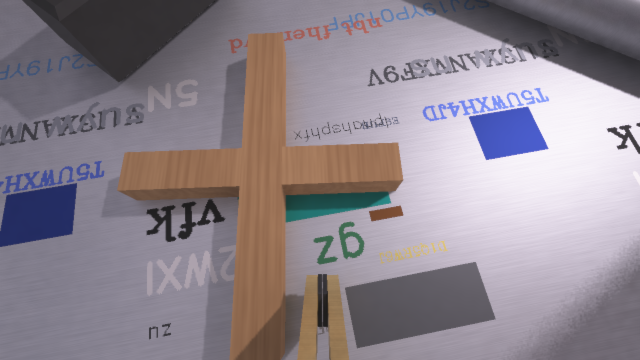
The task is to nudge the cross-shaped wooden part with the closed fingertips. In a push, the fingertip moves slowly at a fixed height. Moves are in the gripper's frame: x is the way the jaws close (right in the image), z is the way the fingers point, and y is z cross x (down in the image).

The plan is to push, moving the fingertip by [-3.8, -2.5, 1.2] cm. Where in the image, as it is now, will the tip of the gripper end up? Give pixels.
[225, 214]

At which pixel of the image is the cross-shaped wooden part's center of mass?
[264, 172]

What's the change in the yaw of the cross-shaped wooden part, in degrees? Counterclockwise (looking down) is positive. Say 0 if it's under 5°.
-23

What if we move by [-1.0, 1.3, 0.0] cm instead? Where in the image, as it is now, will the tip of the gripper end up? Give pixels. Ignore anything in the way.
[294, 323]

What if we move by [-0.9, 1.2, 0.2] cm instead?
[297, 318]

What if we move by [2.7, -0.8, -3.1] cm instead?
[430, 314]

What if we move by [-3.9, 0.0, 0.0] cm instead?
[212, 289]
